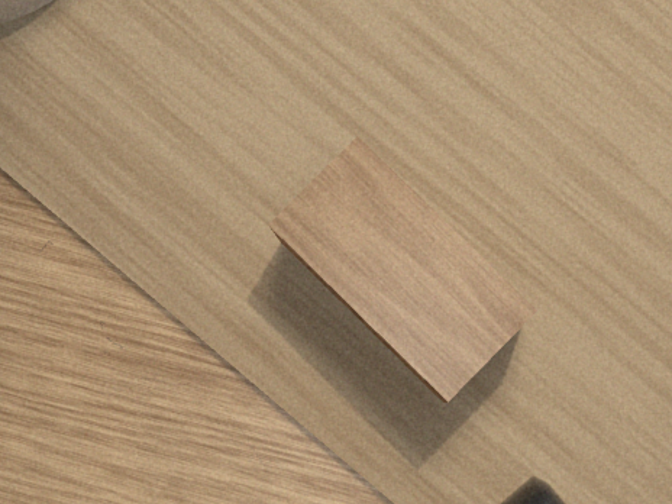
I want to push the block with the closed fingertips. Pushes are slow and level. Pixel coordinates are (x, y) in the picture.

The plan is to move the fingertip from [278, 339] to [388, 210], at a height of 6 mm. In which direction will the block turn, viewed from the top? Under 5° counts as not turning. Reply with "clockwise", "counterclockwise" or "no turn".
clockwise
